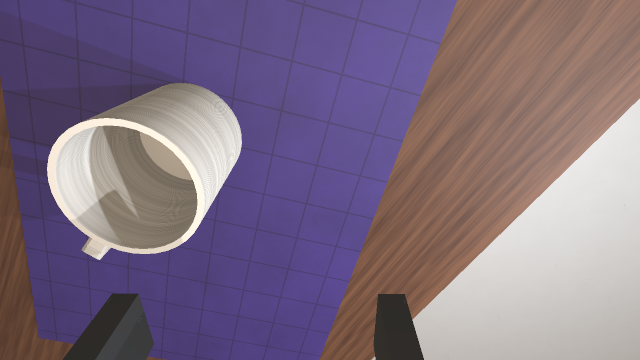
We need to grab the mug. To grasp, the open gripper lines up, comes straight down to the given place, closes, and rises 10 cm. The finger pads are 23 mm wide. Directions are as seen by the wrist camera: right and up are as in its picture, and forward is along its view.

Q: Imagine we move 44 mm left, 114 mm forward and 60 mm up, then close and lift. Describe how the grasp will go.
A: It's held firmly, and lifts cleanly.

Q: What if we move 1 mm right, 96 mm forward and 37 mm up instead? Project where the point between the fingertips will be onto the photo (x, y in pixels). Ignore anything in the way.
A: [289, 193]

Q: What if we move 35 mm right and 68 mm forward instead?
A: [348, 264]

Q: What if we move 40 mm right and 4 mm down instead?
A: [380, 326]

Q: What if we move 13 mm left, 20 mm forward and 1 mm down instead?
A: [238, 299]

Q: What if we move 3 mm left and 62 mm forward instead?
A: [275, 268]
